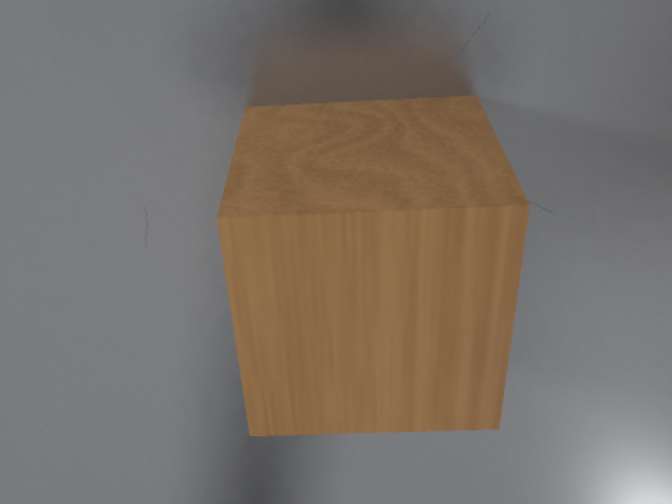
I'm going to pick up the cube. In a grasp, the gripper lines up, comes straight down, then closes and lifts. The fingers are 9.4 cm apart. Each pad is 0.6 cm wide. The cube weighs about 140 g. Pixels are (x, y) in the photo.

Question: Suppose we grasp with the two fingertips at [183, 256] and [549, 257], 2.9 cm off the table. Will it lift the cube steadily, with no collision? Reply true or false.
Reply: true
